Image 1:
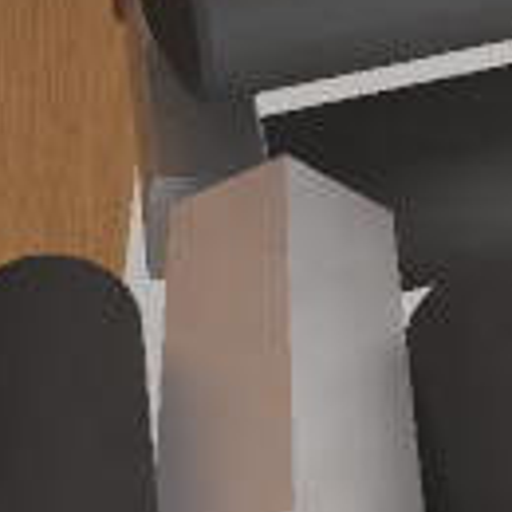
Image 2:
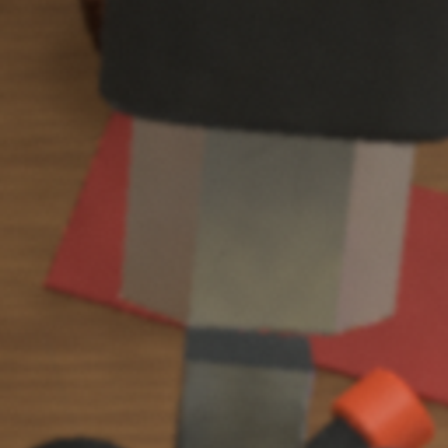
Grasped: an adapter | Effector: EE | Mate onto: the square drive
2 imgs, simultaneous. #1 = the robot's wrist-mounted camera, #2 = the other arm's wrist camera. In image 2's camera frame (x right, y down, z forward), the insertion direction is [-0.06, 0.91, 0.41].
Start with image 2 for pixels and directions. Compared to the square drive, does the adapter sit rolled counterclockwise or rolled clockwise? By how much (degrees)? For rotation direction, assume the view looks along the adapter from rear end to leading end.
Counterclockwise, 0.8°
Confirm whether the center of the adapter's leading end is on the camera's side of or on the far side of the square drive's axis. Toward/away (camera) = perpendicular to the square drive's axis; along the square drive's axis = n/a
Camera's side
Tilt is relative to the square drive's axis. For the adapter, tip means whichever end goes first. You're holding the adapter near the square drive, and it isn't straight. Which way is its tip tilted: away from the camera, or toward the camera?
toward
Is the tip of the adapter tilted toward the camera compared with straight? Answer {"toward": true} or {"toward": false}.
{"toward": true}
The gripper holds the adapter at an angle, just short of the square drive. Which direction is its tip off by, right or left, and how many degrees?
Right, 1.6 degrees
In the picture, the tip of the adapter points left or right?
right
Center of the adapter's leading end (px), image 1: [276, 260]
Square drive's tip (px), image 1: [209, 229]
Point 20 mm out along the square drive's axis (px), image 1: [230, 379]
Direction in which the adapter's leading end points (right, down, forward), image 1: [0.08, -0.63, 0.77]
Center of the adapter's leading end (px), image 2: [256, 309]
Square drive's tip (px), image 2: [248, 348]
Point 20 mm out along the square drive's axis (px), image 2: [282, 73]
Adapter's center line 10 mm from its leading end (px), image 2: [270, 165]
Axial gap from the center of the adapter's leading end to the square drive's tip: 4.3 mm
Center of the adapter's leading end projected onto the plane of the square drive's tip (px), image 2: [248, 367]
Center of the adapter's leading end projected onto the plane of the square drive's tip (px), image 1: [271, 230]
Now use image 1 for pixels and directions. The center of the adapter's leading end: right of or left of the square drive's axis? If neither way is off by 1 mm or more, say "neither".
Right
